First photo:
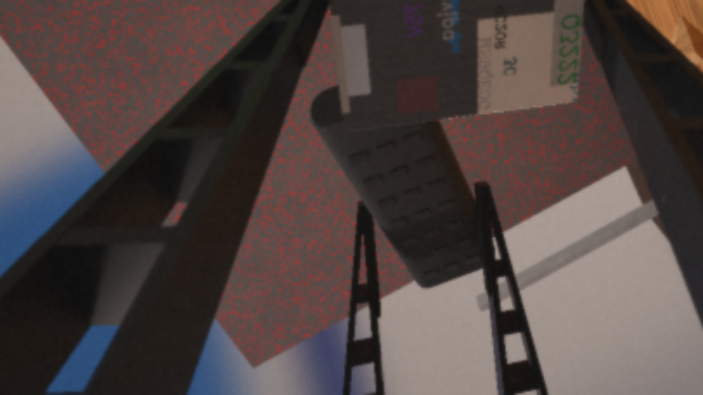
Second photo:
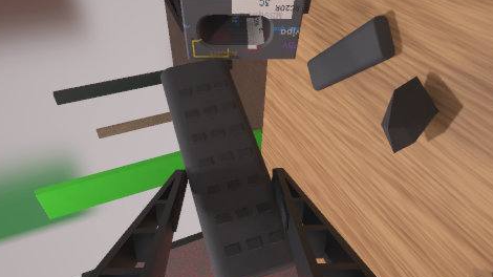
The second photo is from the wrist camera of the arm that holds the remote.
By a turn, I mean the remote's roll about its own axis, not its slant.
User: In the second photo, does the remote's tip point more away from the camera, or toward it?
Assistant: Away
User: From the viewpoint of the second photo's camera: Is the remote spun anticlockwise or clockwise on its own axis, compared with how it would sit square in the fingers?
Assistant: Clockwise
